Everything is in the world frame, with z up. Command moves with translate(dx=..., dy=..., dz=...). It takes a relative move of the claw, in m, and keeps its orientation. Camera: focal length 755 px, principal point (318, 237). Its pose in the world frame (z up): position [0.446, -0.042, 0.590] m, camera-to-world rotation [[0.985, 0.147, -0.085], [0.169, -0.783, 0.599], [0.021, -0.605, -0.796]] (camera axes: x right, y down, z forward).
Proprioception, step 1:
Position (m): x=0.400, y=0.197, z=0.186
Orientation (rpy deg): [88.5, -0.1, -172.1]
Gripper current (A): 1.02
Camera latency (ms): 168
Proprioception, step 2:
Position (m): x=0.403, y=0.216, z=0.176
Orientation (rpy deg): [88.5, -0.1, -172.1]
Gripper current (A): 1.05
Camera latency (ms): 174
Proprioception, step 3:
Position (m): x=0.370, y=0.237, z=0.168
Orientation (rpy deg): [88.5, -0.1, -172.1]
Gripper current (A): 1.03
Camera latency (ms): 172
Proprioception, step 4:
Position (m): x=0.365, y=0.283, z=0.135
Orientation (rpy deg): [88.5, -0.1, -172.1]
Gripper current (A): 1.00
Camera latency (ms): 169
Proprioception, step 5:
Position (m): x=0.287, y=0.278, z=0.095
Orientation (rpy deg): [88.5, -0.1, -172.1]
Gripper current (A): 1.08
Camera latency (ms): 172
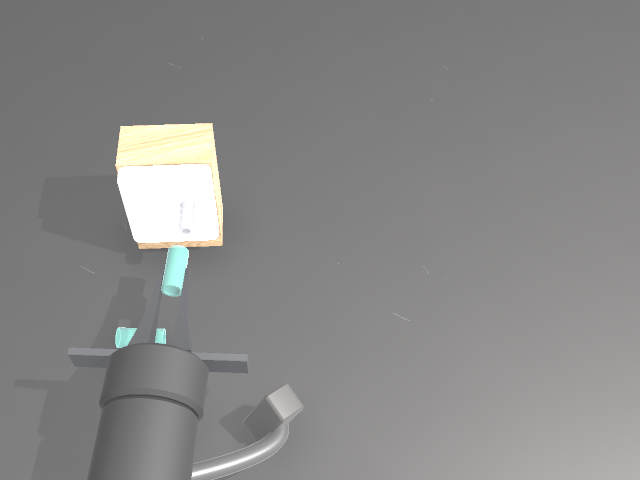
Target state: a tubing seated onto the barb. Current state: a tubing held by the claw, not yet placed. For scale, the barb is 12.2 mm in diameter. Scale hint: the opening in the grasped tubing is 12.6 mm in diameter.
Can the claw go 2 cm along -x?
translate(dx=-0.020, dy=0.000, dz=0.000)
